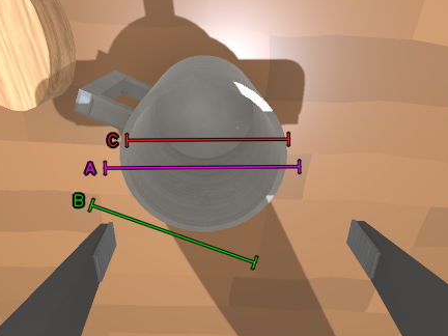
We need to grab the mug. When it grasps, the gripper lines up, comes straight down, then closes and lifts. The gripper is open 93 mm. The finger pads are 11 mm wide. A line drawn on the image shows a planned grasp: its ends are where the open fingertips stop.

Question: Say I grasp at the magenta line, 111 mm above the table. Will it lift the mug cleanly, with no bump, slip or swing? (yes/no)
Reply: no
